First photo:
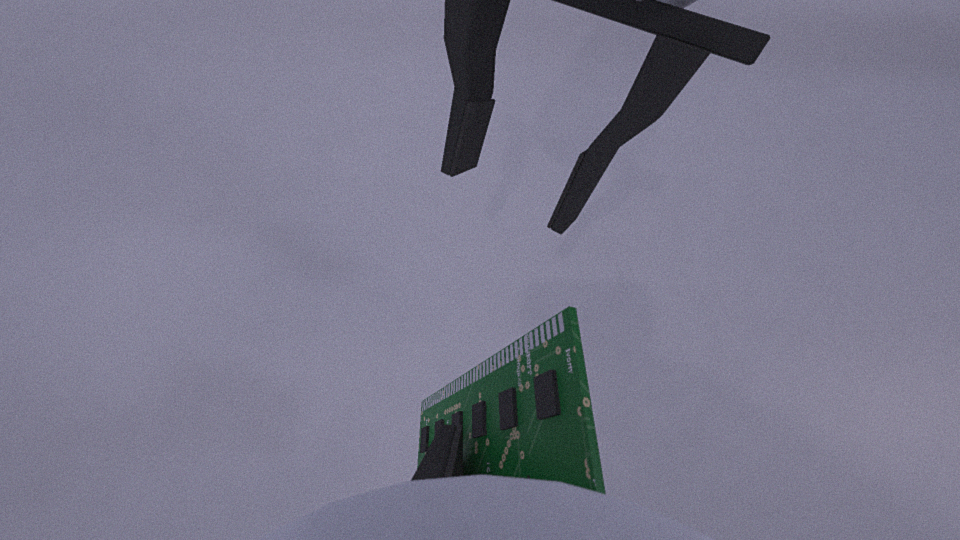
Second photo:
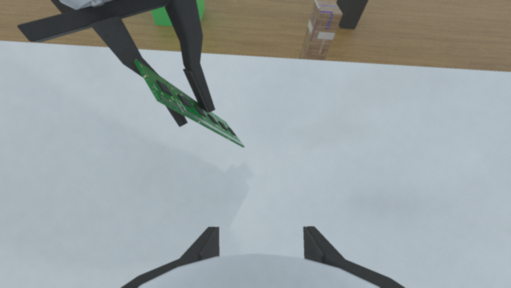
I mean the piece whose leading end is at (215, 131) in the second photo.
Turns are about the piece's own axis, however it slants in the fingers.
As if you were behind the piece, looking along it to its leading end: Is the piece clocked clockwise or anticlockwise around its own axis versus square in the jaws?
clockwise
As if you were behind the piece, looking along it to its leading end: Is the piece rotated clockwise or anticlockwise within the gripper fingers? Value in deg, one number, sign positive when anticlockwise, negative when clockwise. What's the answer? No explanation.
-27
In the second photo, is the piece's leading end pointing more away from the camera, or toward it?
toward
